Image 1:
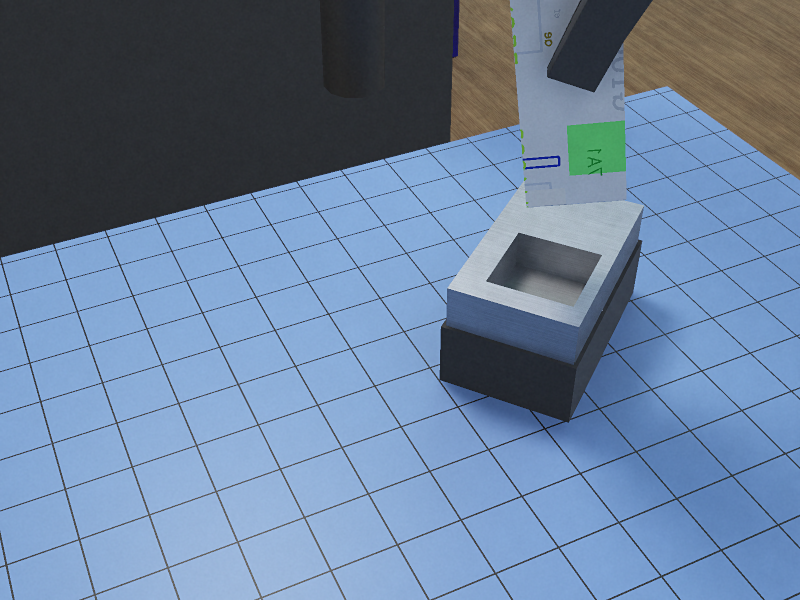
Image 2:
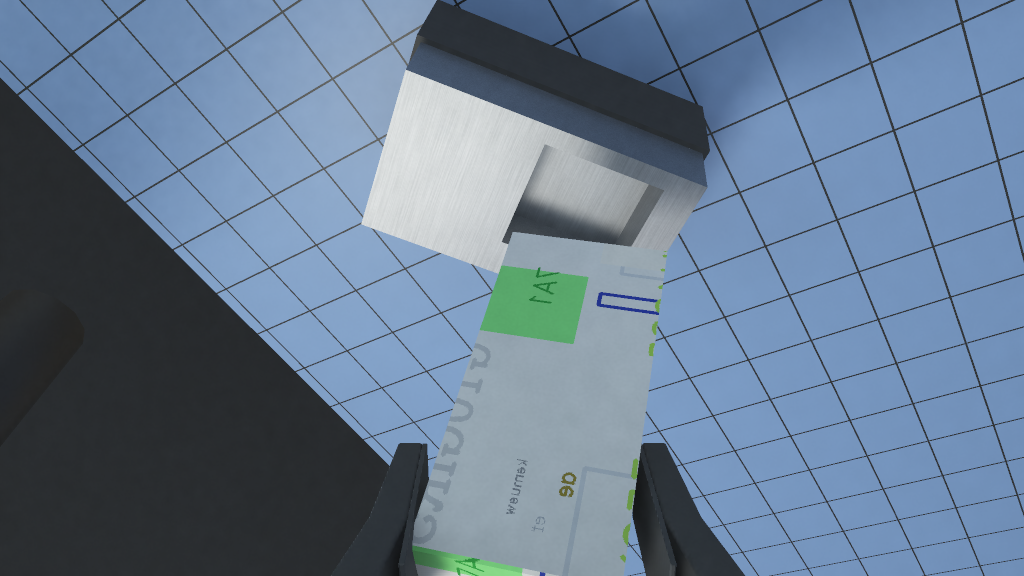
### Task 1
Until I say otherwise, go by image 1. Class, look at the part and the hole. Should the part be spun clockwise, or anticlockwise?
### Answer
clockwise
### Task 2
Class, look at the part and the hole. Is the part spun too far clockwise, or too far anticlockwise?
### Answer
anticlockwise
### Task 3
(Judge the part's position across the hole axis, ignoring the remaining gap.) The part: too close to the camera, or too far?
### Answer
Too close
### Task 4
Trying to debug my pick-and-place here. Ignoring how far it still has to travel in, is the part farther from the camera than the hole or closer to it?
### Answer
Closer
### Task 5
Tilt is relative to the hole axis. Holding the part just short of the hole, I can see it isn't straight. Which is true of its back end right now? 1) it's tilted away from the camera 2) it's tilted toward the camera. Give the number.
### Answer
1
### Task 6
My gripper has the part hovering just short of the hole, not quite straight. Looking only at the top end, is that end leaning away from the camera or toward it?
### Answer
Away from the camera.
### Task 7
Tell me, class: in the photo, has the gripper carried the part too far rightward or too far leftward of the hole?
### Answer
It has carried it too far rightward.
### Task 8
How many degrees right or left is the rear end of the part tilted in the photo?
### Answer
9° left.
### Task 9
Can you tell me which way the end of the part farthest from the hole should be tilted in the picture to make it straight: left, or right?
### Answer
Right
